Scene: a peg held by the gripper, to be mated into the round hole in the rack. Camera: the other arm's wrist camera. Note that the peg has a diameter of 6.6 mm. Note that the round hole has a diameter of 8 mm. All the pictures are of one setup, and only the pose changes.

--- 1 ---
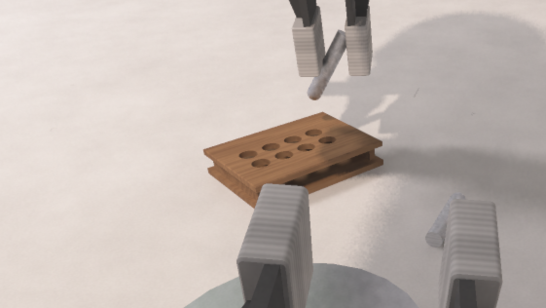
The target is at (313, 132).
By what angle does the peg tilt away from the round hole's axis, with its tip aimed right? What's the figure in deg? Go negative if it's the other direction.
-31.6
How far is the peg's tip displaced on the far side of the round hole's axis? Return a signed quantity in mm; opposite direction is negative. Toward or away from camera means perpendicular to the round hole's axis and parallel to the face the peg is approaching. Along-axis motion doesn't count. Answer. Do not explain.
4

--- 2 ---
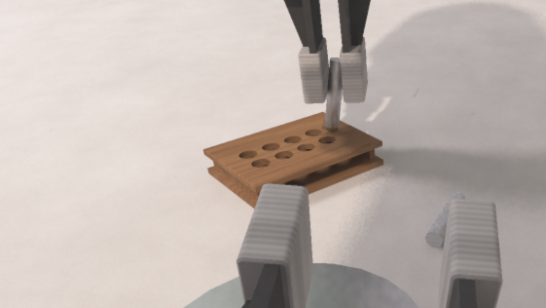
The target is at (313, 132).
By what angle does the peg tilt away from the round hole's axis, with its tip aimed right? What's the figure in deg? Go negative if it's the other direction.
-10.2
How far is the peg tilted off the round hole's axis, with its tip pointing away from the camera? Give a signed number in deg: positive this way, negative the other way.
-1.2

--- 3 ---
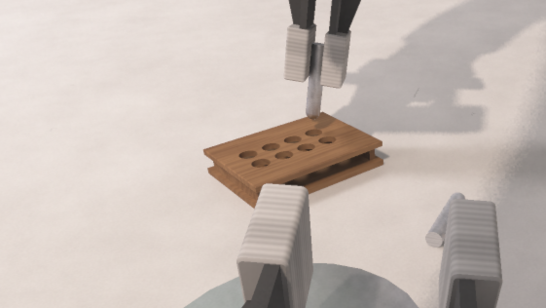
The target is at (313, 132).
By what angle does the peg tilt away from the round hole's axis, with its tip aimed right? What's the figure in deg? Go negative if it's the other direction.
-12.2
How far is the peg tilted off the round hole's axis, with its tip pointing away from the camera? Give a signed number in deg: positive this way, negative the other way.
-6.3
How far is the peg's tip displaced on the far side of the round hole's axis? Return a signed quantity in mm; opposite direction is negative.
0

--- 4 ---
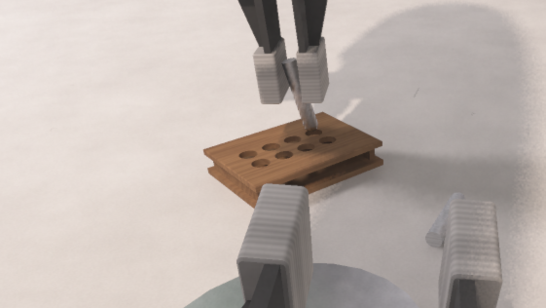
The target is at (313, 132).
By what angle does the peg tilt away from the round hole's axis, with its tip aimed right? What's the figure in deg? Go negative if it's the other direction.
11.6
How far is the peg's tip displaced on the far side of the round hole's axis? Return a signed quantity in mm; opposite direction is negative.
-2

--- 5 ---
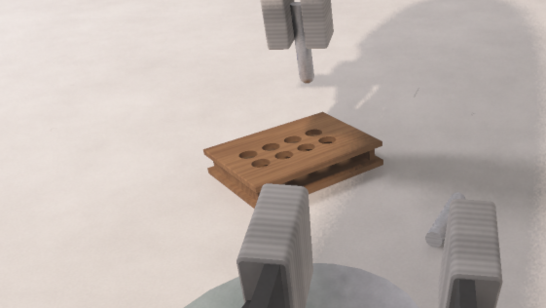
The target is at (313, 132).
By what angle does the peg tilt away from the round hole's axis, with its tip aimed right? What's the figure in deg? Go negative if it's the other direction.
0.0
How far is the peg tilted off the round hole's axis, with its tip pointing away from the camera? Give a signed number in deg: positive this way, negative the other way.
0.0
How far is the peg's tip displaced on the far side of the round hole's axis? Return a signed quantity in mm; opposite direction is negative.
0

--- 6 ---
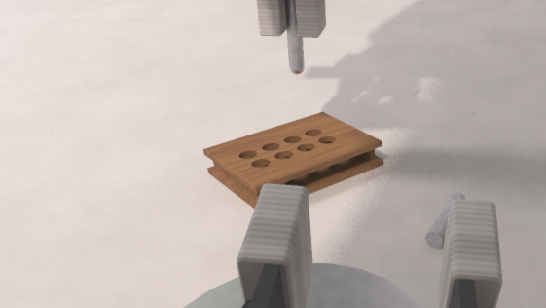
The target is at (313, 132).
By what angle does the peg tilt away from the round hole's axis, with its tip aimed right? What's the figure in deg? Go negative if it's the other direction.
-3.9
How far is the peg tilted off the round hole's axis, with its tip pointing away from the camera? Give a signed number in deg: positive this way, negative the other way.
-3.2
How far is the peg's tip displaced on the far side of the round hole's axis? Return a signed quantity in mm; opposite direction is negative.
5

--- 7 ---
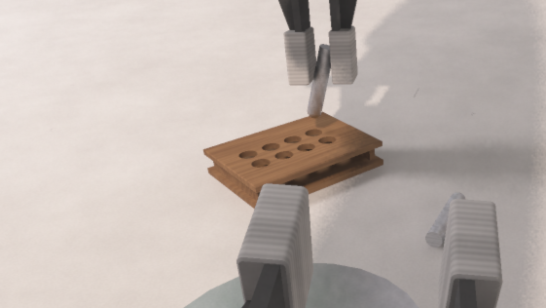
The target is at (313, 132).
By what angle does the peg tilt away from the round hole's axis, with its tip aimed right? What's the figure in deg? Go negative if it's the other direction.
-16.7
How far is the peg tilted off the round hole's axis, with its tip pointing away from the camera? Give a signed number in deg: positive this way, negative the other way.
3.3
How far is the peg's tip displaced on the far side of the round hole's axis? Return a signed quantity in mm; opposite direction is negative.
2

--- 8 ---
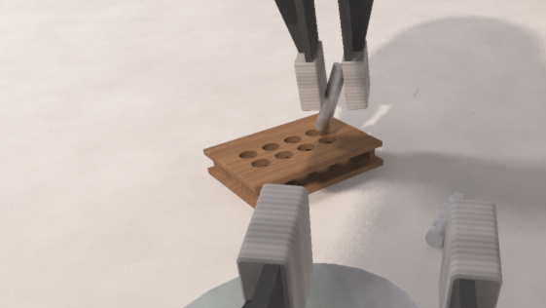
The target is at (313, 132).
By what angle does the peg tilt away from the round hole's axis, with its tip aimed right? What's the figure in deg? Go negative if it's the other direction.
-21.4
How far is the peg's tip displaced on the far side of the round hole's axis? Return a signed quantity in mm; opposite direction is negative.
-3
